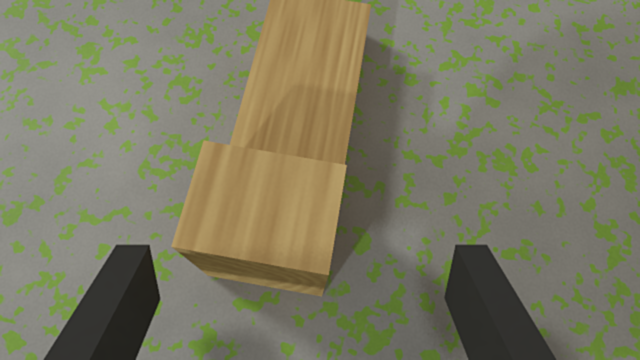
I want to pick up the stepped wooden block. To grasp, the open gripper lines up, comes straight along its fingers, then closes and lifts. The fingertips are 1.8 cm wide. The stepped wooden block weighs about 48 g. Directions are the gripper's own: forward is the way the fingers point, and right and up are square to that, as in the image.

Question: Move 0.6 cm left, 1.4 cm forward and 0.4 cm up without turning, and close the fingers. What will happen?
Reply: It's held firmly, and lifts cleanly.
